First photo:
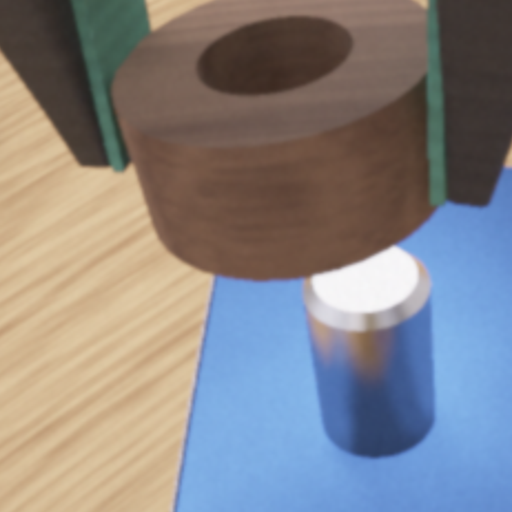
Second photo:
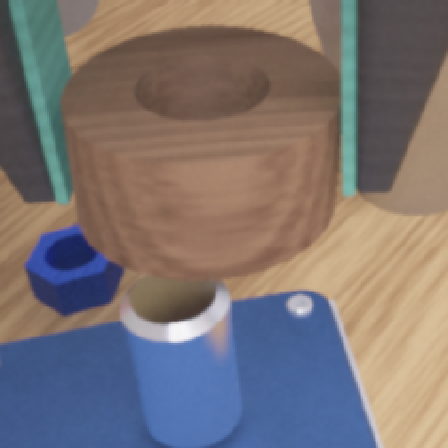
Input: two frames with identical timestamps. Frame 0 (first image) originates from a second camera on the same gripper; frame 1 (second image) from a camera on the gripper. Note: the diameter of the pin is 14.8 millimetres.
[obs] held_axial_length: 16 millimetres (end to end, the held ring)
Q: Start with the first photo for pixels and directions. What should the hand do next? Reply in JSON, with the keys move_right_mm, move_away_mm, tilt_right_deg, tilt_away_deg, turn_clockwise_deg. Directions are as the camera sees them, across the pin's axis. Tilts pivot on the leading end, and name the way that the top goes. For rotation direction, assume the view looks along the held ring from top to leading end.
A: {"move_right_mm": 5.9, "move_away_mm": 0.0, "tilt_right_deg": 3, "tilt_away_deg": -1, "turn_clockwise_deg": 0}
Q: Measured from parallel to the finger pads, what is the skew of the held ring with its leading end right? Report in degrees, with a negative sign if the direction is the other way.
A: +4
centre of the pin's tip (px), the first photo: (365, 276)
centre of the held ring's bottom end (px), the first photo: (299, 183)
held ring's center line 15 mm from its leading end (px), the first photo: (275, 63)
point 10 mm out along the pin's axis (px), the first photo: (358, 207)
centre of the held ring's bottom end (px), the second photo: (206, 198)
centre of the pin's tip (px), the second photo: (173, 294)
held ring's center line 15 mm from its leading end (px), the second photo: (202, 95)
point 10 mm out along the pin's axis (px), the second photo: (163, 236)
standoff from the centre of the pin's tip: 14.3 mm
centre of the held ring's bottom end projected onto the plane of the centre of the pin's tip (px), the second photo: (215, 282)
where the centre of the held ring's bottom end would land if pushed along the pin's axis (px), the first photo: (313, 282)
